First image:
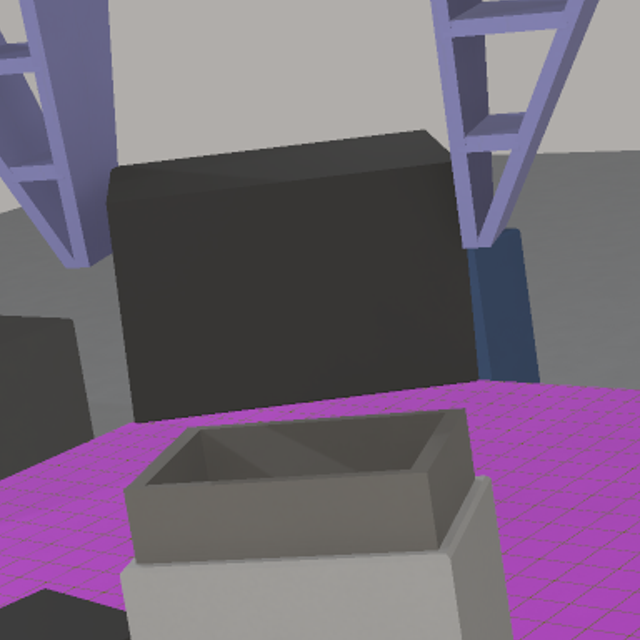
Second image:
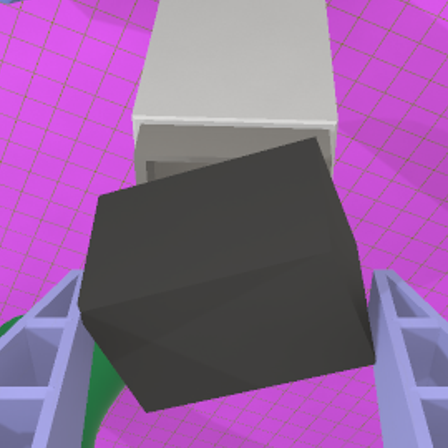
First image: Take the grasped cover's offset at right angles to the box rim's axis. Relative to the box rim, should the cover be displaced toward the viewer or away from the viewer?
Toward the viewer
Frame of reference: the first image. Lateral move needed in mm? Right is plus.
-2 mm
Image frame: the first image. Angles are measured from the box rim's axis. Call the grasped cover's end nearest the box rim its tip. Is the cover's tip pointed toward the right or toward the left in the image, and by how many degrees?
Toward the left, 2°
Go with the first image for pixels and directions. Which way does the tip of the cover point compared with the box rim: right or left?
Left
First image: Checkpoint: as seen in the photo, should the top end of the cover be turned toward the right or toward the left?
left
